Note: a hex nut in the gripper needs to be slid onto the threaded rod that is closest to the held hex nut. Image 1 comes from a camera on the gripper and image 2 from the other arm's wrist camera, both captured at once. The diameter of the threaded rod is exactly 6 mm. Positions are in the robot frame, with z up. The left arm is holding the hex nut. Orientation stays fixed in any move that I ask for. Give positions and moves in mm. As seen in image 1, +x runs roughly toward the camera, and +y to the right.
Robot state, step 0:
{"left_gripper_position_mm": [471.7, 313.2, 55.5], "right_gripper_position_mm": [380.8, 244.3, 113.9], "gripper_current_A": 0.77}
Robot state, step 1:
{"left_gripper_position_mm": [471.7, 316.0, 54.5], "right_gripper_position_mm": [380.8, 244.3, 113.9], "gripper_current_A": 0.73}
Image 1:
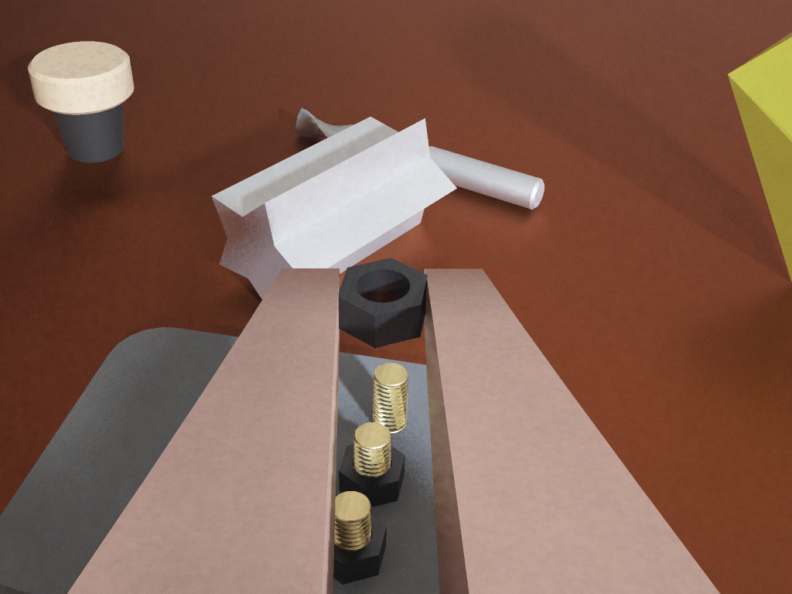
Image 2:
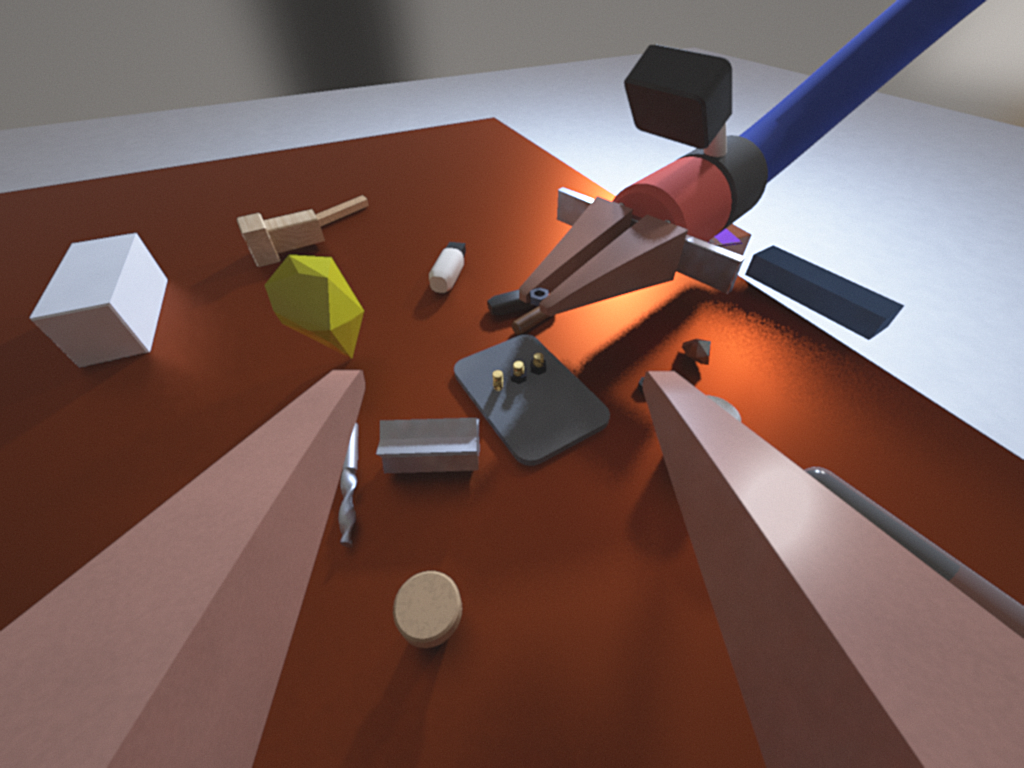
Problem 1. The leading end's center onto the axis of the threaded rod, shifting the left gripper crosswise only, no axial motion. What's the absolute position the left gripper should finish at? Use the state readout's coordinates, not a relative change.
[469.1, 311.9, 54.5]
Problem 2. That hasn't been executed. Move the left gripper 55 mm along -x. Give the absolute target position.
[416.7, 316.0, 54.5]
